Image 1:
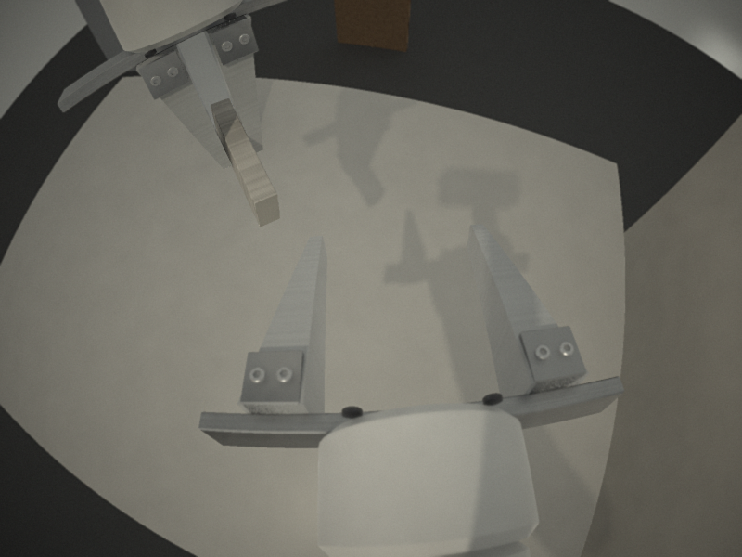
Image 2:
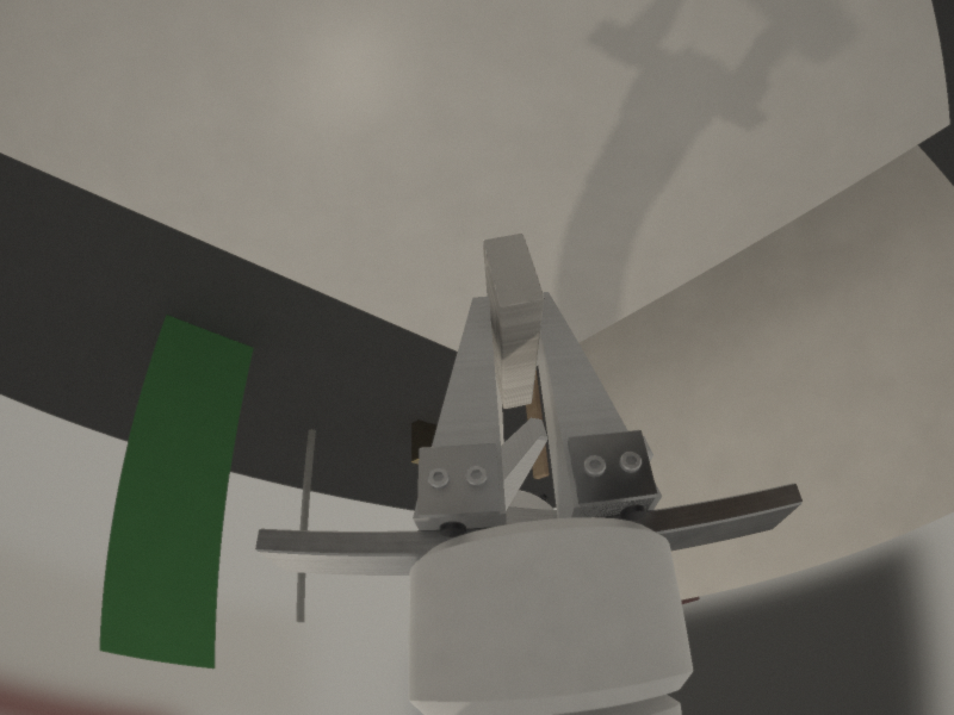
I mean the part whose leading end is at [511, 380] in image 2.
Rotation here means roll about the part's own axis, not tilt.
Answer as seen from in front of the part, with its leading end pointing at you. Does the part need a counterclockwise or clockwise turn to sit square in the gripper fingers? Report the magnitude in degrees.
Counterclockwise, 8°
